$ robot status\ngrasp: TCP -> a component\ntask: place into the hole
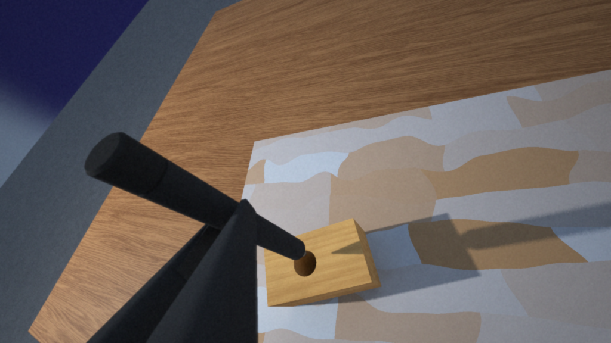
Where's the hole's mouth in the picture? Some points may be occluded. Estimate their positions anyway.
x=304, y=263
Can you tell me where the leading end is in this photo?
x=305, y=254
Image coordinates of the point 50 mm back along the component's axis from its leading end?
x=273, y=238
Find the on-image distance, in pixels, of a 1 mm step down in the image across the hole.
1.3
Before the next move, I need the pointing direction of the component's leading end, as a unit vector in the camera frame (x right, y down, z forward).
[0.38, 0.47, 0.80]
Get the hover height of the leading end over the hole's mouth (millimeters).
11.1 mm
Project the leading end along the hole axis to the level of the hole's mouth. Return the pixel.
x=311, y=256
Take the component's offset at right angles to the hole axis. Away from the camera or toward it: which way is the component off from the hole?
toward
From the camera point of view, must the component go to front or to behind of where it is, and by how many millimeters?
To behind, 3.6 mm
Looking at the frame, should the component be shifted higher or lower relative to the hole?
Lower
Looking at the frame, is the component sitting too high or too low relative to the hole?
Too high
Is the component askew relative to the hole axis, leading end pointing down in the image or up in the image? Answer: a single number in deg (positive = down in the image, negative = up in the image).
1.4
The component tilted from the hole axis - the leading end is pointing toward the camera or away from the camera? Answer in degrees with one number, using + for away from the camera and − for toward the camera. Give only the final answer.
1.4
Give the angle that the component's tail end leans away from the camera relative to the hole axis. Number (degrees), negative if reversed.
-1.4
